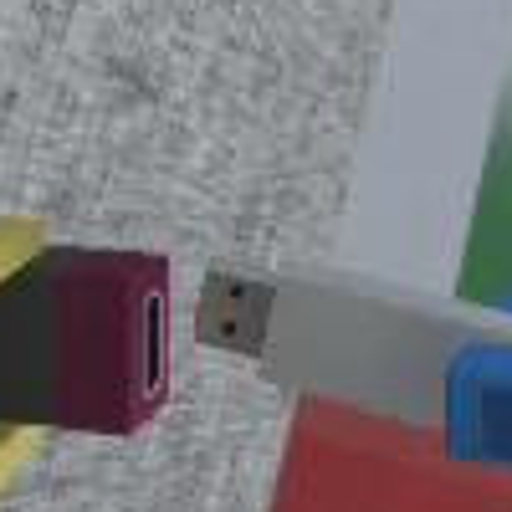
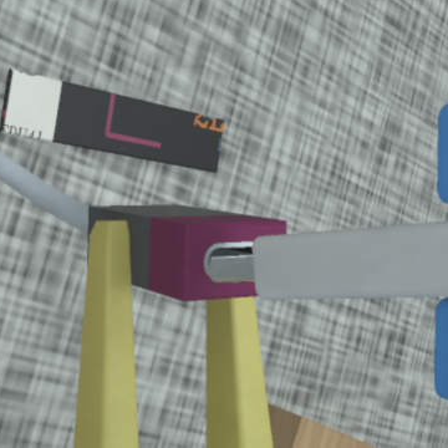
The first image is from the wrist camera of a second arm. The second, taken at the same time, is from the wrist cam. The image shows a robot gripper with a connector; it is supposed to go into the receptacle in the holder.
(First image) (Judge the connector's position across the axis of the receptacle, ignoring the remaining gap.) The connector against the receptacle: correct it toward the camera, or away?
away
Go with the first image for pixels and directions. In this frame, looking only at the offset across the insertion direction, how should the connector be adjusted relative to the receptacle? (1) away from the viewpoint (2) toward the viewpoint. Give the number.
1
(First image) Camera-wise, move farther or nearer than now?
Farther
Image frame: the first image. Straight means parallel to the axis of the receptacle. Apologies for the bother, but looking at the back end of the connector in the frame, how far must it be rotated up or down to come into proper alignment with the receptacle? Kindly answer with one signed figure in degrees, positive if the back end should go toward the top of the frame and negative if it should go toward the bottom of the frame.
+8.9°
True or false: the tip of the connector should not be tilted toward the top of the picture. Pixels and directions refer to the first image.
True
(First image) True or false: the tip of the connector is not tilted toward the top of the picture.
False
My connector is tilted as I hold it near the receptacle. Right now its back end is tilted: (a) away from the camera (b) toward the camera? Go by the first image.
a
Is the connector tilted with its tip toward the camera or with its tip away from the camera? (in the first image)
It's tilted 13.6° with its tip toward the camera.
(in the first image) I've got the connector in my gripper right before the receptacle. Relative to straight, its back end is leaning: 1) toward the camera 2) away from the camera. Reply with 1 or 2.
2
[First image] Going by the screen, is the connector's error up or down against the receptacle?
The error is up on the screen.
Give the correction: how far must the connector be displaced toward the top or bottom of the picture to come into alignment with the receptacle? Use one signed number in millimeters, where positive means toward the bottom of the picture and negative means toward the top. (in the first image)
+4.5 mm
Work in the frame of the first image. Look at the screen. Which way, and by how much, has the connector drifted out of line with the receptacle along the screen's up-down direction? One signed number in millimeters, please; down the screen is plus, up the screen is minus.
-4.5 mm
